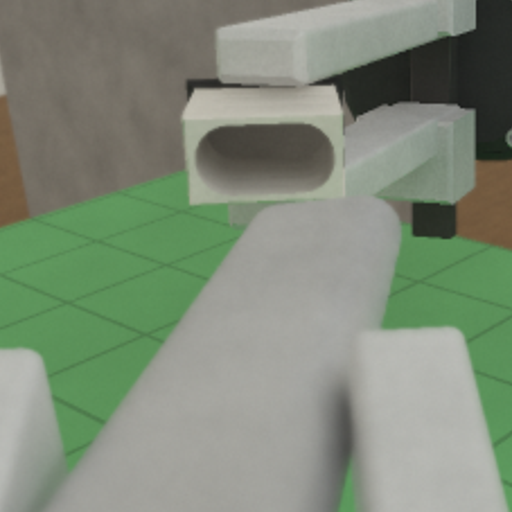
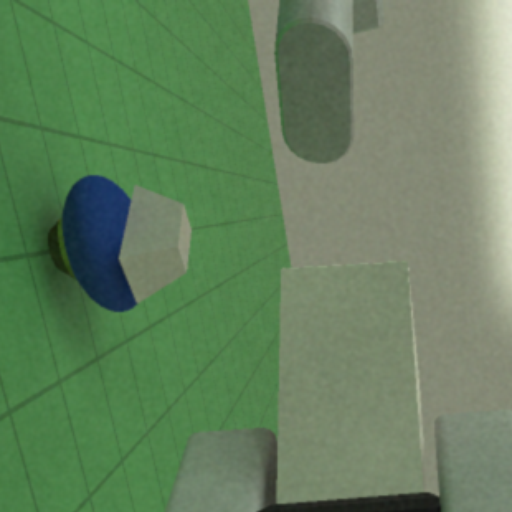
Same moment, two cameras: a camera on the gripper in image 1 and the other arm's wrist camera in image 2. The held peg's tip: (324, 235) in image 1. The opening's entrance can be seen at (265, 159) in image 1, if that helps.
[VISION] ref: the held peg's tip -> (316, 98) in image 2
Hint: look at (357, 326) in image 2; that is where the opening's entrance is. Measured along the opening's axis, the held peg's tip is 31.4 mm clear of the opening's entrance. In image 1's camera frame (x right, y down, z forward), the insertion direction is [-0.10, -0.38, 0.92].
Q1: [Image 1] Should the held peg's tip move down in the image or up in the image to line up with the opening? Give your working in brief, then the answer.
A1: Tip at (324, 235), opening at (265, 159)
Gap along the axis ≈ 31.4 mm
Pushed straight in, it lands at (317, 181)
Its miss has a component of 22.7 px down in the image
Scale that way ≈ 6.35 px/mm
Offset = 22.7 / 6.35 = 3.6 mm
Answer: Up

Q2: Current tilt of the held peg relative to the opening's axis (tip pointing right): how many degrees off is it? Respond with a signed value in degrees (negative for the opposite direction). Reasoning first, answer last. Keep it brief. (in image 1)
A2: Tip at (324, 235)
50 mm back along its center line: (251, 391)
If it were straight, that would be at (345, 387)
The difference has a component of 94.3 px left
At about 11.26 px/mm, that's 94.3 / 11.26 = 8.4 mm
Its back end leans asin(8.4 / 50) = 10° that way, so its tip points right
Answer: 10

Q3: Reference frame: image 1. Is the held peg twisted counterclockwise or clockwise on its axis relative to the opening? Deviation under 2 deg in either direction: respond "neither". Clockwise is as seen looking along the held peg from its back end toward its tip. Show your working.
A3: Across its tip, its midline runs from (252, 242) to (397, 227)
Matched to the opening, that would run from (251, 235) to (398, 235)
So it's rolled about 6° counterclockwise
Answer: Counterclockwise

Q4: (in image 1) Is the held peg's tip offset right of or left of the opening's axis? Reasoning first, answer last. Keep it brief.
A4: Tip at (324, 235), opening at (265, 159)
Gap along the axis ≈ 31.4 mm
Pushed straight in, it lands at (317, 181)
Its miss has a component of 50.8 px right
Scale that way ≈ 6.42 px/mm
Offset = 50.8 / 6.42 = 7.9 mm
Answer: Right

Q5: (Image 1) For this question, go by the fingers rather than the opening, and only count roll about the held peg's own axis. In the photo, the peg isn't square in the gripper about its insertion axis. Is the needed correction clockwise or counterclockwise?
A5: Clockwise

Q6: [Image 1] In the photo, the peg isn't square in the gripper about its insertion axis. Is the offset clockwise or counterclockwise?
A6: Counterclockwise

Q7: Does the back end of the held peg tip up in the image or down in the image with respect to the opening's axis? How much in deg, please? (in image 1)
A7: 0 deg

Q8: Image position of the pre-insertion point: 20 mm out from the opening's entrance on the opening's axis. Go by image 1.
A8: (263, 189)

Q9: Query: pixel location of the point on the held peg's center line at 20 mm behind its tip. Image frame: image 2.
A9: (318, 22)

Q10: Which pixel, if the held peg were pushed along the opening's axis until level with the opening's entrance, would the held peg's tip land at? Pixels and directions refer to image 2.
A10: (317, 289)

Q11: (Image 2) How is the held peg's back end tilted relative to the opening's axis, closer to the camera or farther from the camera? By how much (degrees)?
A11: Farther, 10 deg

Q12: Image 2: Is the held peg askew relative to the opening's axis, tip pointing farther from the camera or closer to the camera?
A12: Closer
